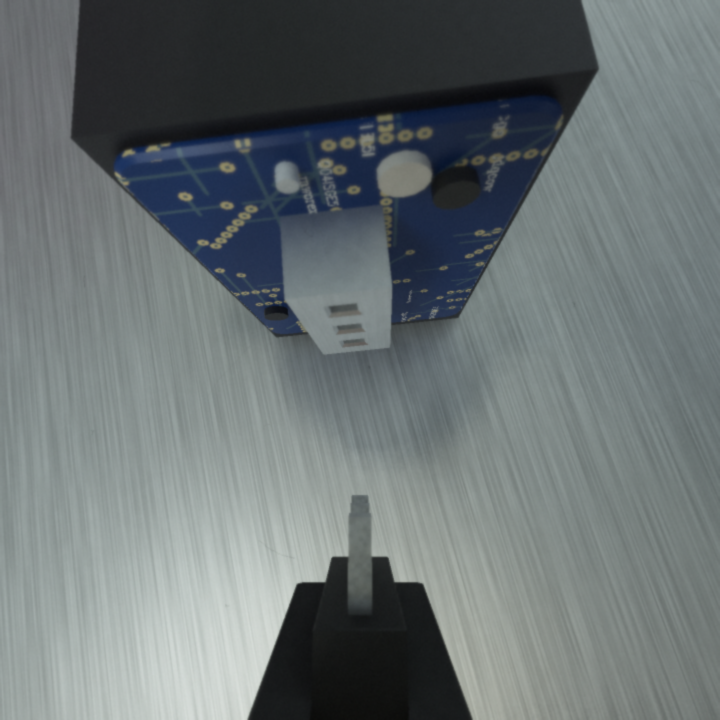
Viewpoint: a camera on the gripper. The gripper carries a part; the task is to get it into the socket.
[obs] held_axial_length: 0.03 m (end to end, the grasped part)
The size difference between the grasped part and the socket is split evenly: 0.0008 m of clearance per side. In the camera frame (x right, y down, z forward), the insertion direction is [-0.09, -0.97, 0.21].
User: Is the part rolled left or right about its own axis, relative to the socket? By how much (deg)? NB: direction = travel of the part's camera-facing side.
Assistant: 4° right
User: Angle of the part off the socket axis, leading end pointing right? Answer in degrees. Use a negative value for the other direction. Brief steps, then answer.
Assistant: Leading end at [360, 504]
20 mm back along its center line: [360, 621]
If it were straight, that would be at [370, 620]
The difference has a component of 10.2 px left
At about 5.57 px/mm, that's 10.2 / 5.57 = 1.8 mm
Its tail end leans asin(1.8 / 20) = 5° that way, so its leading end points right
So: 5
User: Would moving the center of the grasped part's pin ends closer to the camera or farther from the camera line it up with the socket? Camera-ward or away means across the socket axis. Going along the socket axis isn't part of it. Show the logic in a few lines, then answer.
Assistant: Leading end at [360, 504], socket at [349, 329]
Gap along the axis ≈ 35.0 mm
Pushed straight in, it lands at [344, 327]
Its miss has a component of 1.9 px closer to the camera
Scale that way ≈ 1.37 px/mm
Offset = 1.9 / 1.37 = 1.4 mm
So: Farther
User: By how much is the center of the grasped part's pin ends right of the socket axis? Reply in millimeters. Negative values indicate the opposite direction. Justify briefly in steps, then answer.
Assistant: Leading end at [360, 504], socket at [349, 329]
Gap along the axis ≈ 35.0 mm
Pushed straight in, it lands at [344, 327]
Its miss has a component of 4.9 px left
Scale that way ≈ 4.78 px/mm
Offset = 4.9 / 4.78 = 1.0 mm
So: -1.0
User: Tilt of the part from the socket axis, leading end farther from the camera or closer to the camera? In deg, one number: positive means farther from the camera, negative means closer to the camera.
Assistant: 0
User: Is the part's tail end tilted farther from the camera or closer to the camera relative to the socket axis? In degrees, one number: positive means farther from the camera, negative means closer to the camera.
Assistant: 0
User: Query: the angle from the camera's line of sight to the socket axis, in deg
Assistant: 74
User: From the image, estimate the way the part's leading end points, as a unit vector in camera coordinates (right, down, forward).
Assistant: [0.00, -0.98, 0.20]
